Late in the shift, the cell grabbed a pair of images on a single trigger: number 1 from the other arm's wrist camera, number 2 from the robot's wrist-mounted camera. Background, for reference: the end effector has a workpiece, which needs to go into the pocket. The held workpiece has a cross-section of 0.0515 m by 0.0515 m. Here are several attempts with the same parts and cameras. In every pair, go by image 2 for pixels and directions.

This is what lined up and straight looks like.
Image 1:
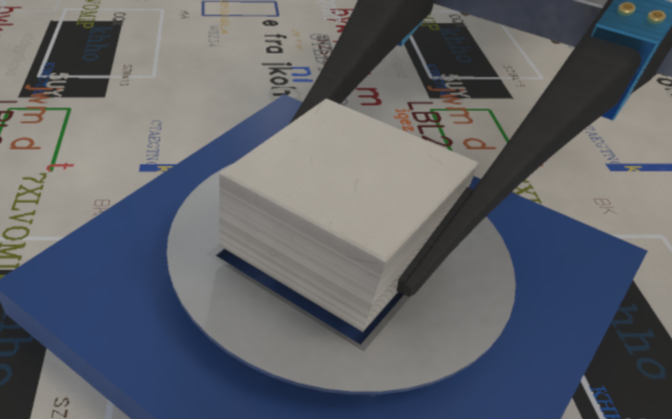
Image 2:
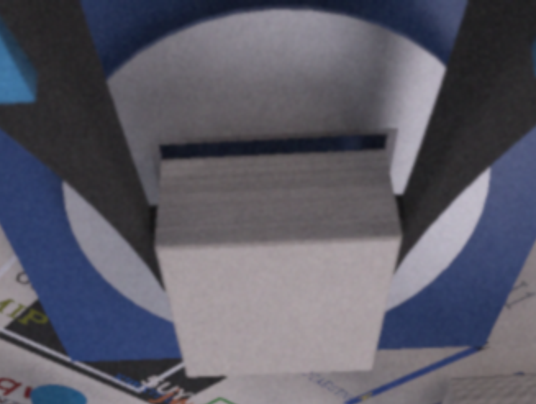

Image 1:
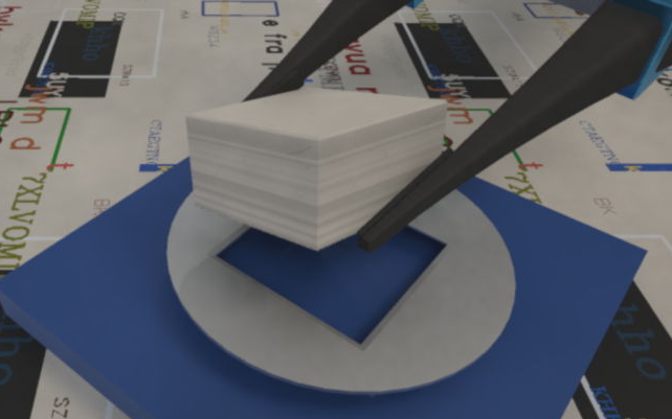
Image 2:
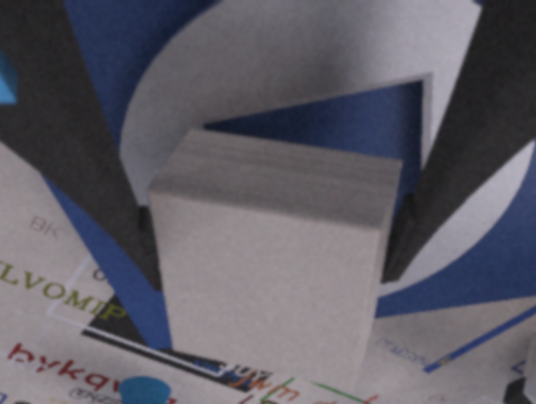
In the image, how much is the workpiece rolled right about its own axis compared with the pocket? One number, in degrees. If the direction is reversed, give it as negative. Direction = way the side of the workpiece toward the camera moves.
10

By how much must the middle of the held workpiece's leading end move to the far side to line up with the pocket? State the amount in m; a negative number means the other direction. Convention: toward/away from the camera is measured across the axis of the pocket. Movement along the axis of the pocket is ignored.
-0.0014

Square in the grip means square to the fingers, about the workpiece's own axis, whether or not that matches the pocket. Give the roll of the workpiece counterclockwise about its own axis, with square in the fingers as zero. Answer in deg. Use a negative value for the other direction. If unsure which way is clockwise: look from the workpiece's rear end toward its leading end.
-2

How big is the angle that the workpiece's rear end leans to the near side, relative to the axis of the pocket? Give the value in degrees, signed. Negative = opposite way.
11

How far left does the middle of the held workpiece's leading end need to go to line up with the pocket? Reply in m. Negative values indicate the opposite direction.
-0.0096
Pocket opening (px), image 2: [322, 189]
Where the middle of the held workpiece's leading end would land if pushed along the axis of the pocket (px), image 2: [288, 197]

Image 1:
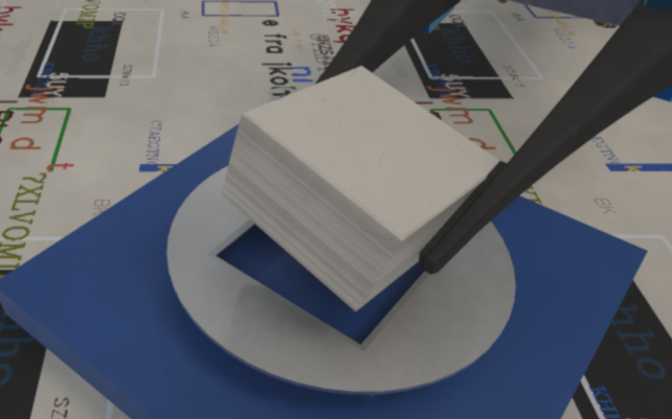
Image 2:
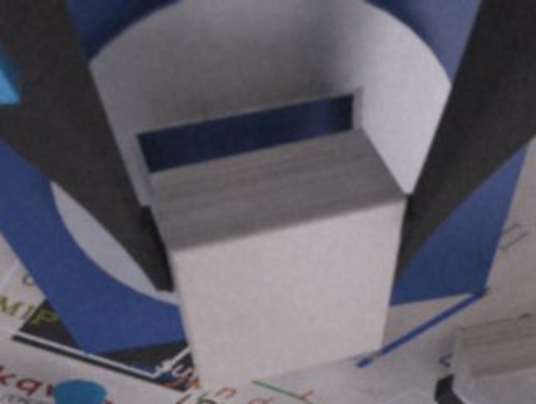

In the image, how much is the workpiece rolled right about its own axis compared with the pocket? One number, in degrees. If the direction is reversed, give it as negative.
5

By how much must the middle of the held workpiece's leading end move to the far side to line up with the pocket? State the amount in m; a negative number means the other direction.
-0.0001

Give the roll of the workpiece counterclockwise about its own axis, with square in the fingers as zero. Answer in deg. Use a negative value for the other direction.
1

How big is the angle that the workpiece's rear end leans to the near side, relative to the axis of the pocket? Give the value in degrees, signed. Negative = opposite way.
5

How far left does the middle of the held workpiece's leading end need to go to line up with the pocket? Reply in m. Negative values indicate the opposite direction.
-0.0001
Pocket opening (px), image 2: [257, 197]
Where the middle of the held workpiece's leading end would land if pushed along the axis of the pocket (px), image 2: [257, 198]

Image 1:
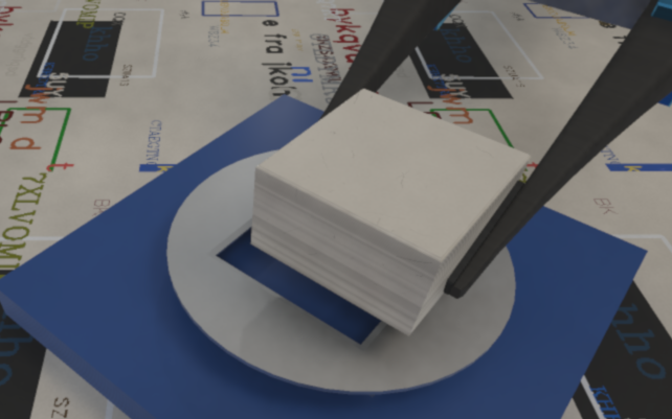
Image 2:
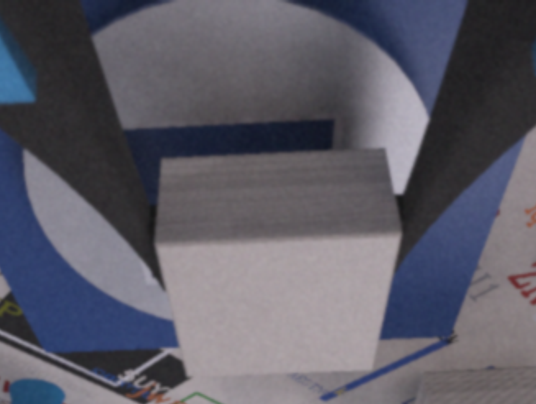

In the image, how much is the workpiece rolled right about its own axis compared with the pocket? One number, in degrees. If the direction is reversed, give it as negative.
0

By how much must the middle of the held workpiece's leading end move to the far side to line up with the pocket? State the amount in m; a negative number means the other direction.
0.0011

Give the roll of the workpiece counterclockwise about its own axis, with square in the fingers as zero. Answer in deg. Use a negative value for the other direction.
0

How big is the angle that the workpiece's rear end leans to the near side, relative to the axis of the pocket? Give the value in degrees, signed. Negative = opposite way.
0

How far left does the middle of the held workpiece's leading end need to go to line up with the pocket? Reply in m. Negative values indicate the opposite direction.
0.0114
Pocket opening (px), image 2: [231, 211]
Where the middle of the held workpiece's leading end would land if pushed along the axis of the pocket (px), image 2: [272, 207]

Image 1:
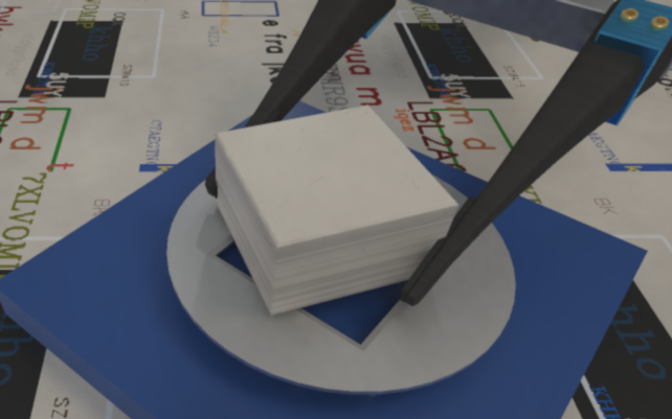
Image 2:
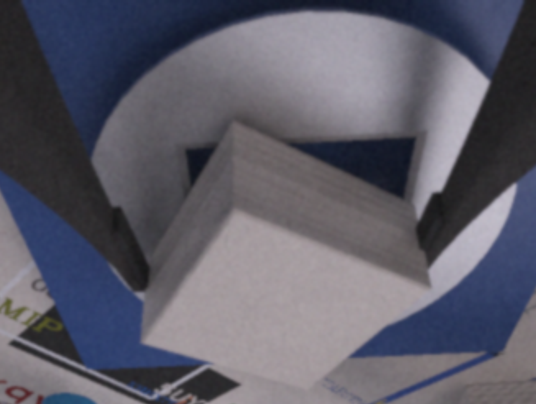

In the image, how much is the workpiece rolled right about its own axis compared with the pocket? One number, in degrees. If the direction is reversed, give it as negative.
31

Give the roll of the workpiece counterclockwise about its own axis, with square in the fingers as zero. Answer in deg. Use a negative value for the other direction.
-31

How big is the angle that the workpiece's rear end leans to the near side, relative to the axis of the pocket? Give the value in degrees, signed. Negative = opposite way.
-1

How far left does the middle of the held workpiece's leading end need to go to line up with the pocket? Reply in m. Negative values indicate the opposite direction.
-0.0063
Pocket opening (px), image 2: [298, 230]
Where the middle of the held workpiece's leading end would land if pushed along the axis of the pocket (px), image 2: [274, 232]
